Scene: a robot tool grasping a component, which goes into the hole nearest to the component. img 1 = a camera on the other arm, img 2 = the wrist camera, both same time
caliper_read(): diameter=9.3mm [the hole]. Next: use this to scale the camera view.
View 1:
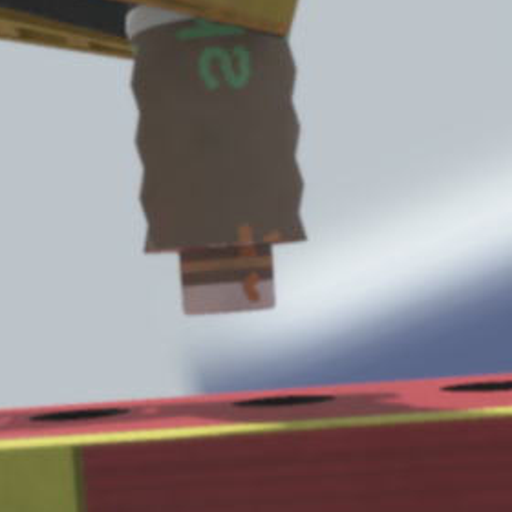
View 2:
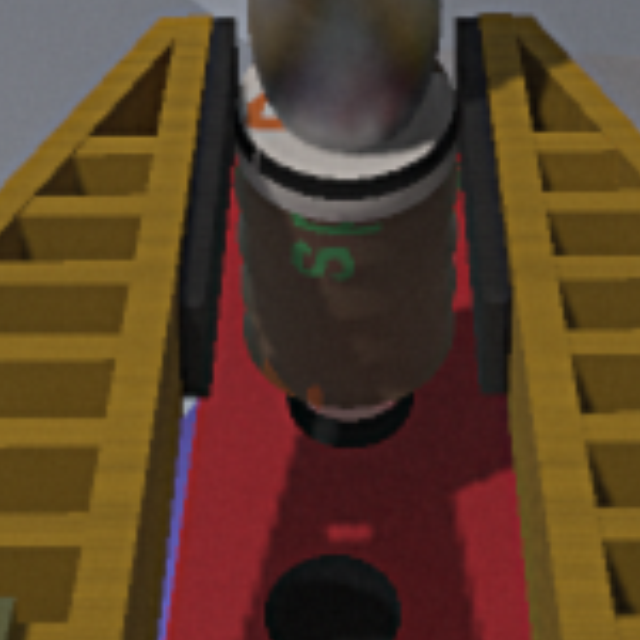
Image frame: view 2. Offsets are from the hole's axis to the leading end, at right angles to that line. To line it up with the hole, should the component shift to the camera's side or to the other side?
the other side
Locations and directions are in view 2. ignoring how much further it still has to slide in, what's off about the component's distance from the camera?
it's too close
